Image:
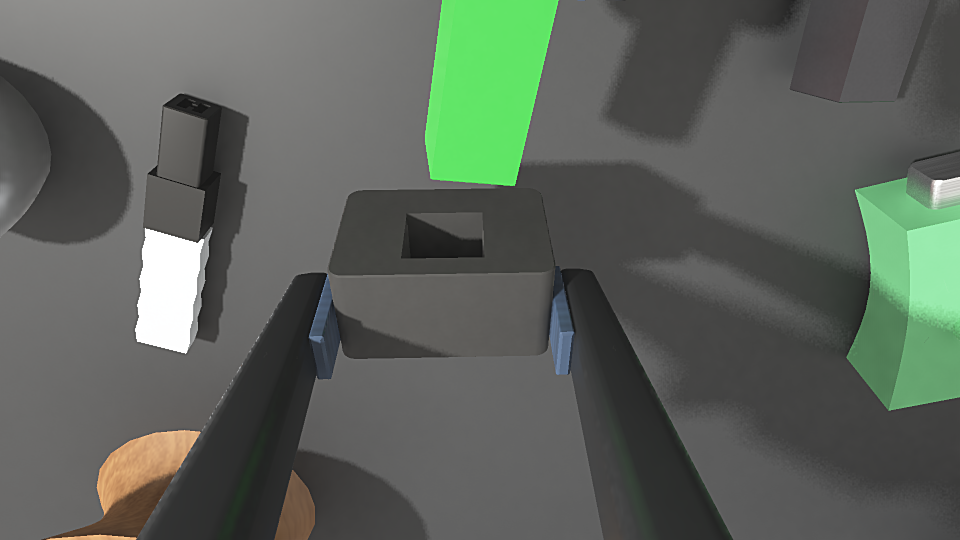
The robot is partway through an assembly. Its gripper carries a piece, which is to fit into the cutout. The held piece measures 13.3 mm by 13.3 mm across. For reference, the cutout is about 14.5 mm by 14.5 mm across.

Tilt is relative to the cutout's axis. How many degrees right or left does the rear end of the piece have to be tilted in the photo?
10° left.
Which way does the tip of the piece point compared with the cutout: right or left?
Left
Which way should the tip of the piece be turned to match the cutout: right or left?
Right
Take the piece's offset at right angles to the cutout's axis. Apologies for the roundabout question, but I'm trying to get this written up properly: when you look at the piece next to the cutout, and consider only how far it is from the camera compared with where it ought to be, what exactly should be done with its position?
Move it farther from the camera
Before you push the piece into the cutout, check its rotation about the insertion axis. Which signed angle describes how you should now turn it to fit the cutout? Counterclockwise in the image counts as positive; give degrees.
-7°
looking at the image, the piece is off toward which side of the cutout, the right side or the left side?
the right side
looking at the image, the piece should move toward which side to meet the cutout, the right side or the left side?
the left side
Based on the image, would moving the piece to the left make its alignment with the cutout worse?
No
